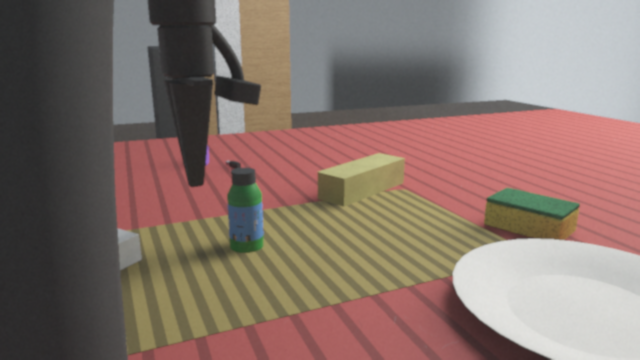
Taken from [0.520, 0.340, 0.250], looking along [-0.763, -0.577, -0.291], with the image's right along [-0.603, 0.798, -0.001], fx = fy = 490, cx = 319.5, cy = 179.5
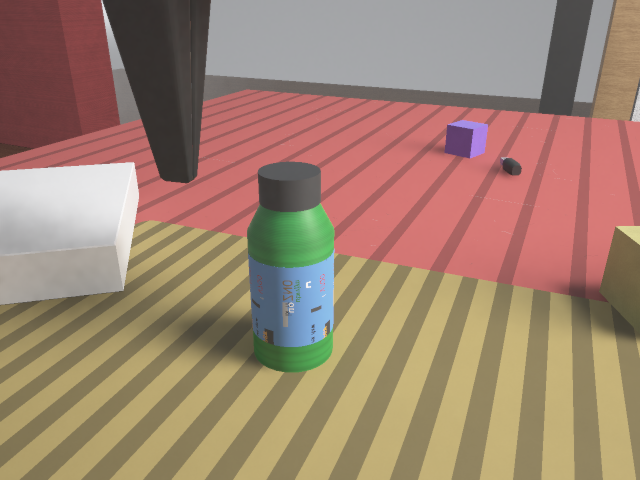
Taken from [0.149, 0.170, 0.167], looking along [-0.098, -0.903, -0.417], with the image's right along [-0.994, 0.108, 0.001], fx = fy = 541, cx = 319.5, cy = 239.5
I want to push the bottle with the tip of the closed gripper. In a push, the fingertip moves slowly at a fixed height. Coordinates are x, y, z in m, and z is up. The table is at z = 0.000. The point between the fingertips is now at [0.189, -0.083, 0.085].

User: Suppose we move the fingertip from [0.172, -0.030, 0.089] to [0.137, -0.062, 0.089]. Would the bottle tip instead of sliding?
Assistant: Yes.
